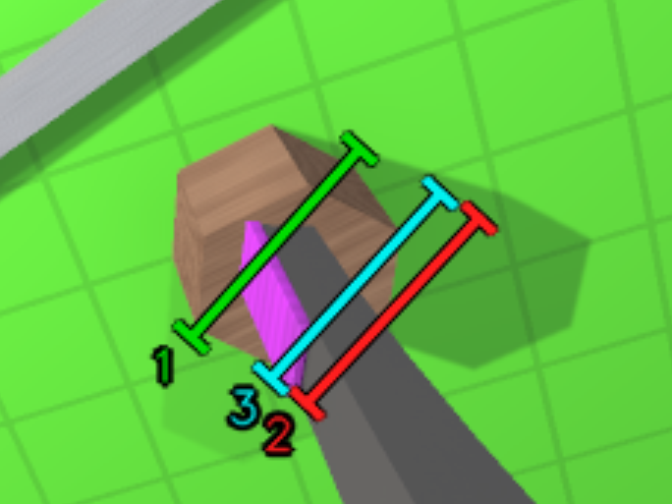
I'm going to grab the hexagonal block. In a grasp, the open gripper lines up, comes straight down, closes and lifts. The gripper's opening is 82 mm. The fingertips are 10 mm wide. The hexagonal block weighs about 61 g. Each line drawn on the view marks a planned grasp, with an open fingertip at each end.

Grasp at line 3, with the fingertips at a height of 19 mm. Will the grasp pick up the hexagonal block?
No.
